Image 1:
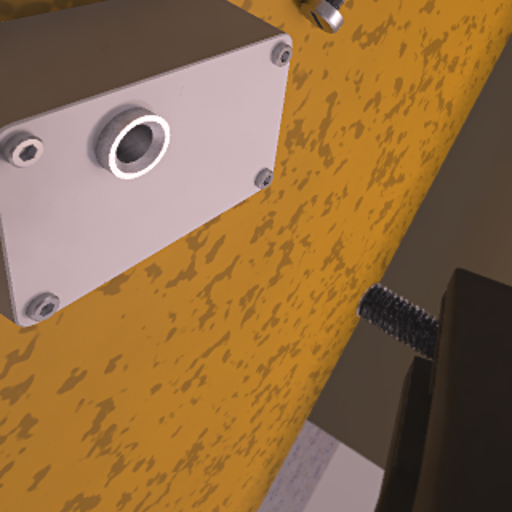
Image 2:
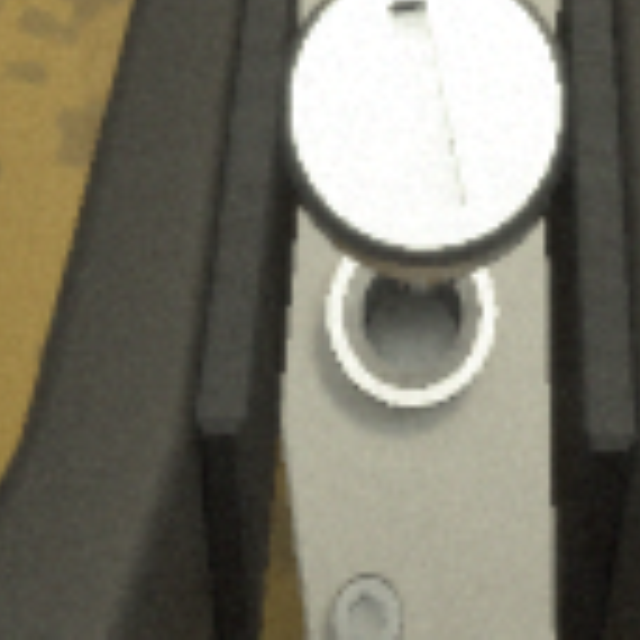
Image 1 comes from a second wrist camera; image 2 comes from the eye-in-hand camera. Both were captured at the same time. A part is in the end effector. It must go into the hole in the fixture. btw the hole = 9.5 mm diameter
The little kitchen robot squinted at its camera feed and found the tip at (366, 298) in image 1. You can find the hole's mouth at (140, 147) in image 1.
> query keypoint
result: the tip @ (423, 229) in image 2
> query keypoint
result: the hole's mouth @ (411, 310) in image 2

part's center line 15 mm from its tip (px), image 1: (430, 336)
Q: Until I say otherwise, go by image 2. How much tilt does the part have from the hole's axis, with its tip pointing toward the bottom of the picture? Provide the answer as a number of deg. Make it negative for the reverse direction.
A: 0
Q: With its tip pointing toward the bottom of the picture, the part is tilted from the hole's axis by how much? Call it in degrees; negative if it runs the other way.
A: 0
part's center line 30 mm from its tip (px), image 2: (425, 134)
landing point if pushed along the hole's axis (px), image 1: (129, 153)
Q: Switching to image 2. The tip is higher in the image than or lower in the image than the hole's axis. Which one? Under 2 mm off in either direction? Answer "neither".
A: lower
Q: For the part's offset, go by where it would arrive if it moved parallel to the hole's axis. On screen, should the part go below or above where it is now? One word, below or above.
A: above
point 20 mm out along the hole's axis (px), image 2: (412, 277)
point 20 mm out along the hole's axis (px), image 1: (214, 191)
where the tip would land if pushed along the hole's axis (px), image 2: (420, 345)
